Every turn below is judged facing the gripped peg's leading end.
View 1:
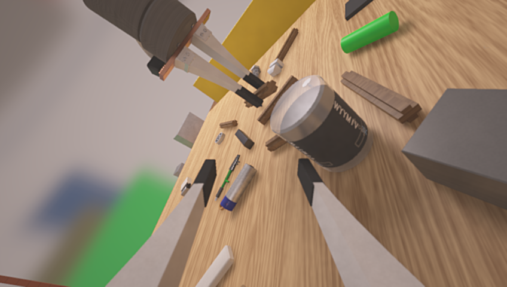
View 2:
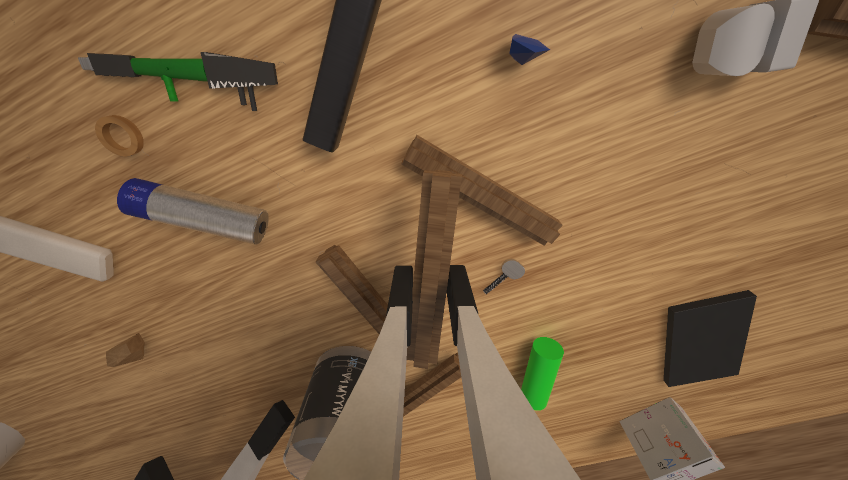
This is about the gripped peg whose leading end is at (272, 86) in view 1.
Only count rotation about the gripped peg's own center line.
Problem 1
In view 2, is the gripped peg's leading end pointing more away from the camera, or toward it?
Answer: Away
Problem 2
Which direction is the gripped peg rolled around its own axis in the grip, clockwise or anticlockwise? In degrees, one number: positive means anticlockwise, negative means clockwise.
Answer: +7
